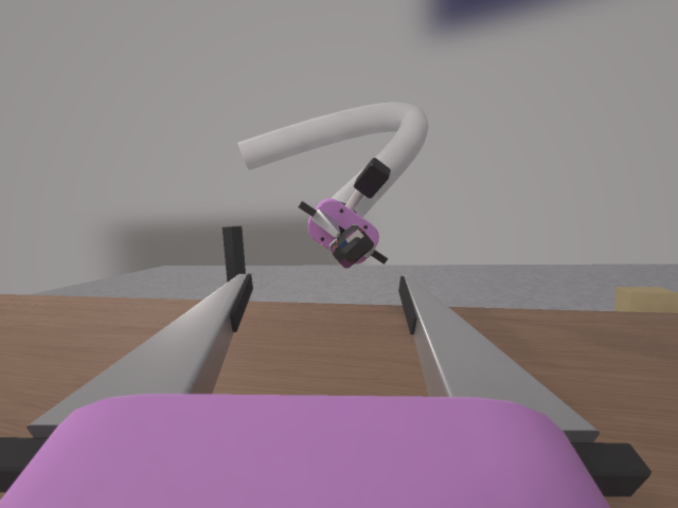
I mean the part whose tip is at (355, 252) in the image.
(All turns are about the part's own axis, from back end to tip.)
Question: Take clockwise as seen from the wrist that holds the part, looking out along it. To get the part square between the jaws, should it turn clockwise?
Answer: yes
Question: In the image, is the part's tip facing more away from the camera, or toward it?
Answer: toward
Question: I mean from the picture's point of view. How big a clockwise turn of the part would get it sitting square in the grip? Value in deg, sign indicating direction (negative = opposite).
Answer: -15
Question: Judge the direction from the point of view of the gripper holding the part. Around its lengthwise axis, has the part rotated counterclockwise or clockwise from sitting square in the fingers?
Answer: counterclockwise
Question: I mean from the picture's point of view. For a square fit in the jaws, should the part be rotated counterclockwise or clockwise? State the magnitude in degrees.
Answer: counterclockwise, 15 deg
